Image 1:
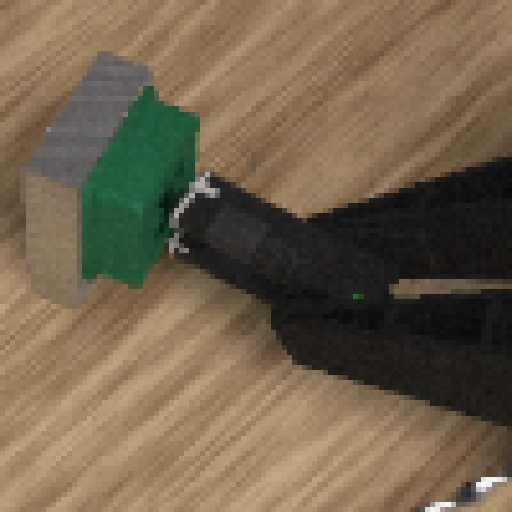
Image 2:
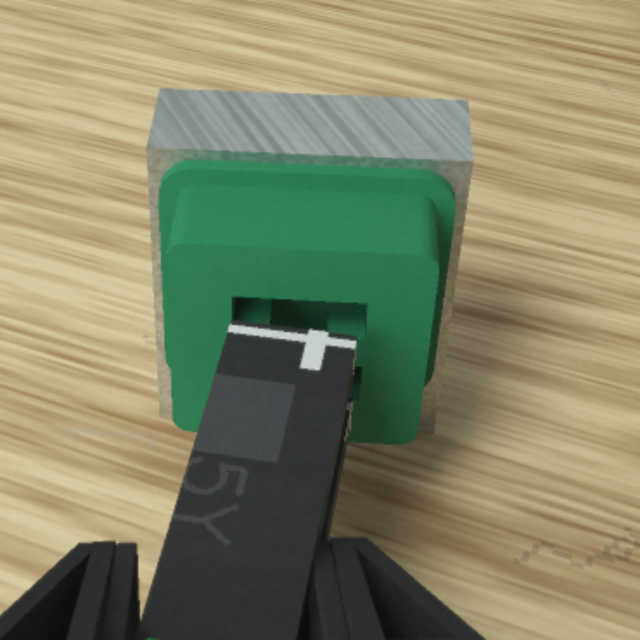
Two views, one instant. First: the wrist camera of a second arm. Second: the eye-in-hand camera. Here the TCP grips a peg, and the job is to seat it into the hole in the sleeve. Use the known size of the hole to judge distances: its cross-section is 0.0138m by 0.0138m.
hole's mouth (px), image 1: (168, 203)
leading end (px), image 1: (184, 210)
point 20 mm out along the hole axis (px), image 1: (263, 238)
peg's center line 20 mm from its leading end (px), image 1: (274, 256)
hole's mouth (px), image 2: (297, 349)
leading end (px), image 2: (292, 372)
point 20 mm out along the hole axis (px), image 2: (287, 494)
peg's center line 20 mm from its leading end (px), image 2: (255, 523)
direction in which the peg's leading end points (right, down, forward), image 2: [0.23, -0.67, 0.70]
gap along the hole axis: 3 mm
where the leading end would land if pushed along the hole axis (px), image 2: (294, 349)
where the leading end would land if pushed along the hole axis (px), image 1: (168, 204)
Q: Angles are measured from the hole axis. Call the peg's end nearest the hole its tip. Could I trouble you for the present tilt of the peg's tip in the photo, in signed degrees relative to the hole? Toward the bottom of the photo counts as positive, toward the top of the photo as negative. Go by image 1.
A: -6°
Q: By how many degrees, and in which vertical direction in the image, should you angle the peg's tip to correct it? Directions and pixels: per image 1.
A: 6° down
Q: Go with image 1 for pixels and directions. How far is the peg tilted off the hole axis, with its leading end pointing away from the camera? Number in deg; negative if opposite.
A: 3
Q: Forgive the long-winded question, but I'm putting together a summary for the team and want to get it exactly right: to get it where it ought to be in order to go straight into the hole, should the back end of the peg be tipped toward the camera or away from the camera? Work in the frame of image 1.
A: Away
